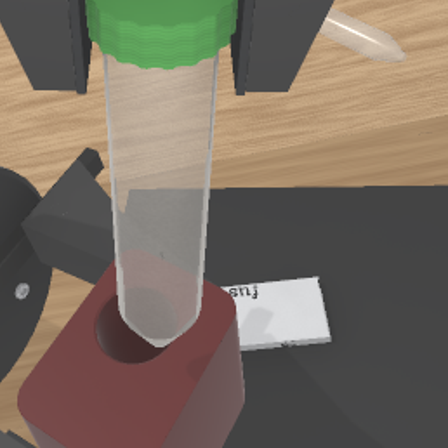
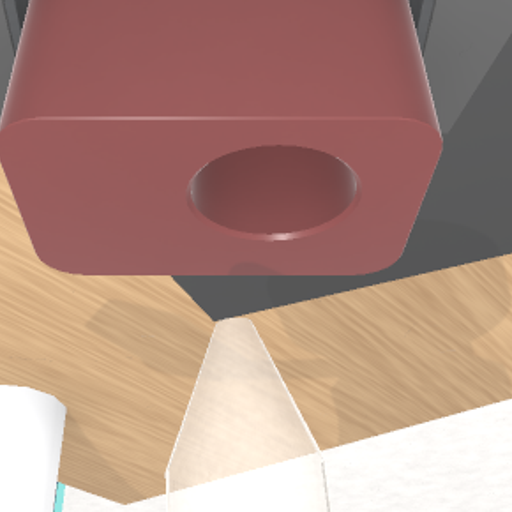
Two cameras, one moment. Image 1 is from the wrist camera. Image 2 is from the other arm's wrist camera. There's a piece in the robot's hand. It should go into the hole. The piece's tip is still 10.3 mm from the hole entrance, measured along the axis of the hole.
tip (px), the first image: (159, 338)
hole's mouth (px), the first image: (136, 322)
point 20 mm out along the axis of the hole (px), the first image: (123, 274)
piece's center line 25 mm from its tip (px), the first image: (159, 271)
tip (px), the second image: (233, 323)
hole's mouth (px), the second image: (273, 197)
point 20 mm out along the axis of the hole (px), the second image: (283, 372)
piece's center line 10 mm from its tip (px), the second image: (241, 414)
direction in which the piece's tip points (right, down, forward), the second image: [-0.07, -0.82, 0.57]
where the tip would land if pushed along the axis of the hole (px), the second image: (232, 244)
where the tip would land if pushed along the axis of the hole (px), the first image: (165, 361)

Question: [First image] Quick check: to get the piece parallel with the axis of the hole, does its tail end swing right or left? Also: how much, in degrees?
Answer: 6.8 degrees left

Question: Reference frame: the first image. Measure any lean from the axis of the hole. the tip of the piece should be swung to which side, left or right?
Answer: right

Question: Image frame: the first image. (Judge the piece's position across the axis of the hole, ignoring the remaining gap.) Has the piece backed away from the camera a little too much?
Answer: No
